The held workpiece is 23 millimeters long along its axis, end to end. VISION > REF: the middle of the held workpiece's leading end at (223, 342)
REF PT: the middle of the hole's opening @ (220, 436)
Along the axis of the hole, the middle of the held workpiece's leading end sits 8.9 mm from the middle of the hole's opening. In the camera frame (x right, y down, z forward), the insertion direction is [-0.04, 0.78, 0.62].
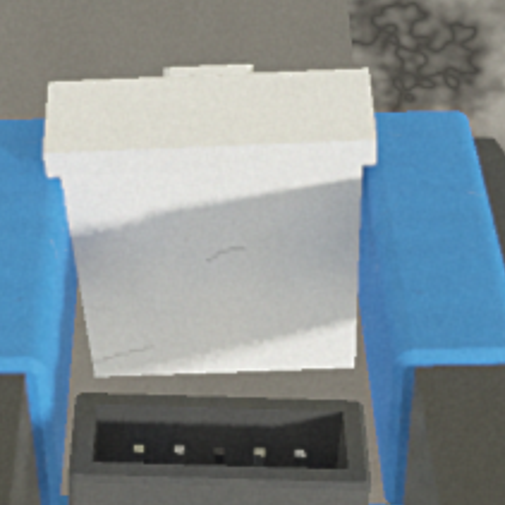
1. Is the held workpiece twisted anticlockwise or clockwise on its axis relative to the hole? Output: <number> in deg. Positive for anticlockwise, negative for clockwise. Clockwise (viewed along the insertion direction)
+1

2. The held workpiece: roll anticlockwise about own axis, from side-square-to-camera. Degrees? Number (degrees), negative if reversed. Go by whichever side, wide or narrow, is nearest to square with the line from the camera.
-2

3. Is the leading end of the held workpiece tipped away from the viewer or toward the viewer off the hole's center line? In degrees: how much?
Away, 12°

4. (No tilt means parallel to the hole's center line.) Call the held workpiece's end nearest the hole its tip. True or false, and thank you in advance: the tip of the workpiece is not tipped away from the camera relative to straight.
False

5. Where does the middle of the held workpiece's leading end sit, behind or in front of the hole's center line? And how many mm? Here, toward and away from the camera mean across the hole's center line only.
Behind, 0.3 mm

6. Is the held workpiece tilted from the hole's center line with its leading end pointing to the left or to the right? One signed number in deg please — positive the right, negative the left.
+4

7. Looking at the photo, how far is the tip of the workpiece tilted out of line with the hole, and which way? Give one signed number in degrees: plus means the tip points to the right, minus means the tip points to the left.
4°
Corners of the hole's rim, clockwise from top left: (96, 404), (343, 411), (348, 469), (91, 462)
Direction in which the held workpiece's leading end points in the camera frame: [0.05, 0.64, 0.77]
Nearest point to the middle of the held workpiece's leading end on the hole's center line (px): (225, 345)
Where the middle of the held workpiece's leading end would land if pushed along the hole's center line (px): (218, 433)
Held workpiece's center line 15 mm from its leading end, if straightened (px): (234, 168)
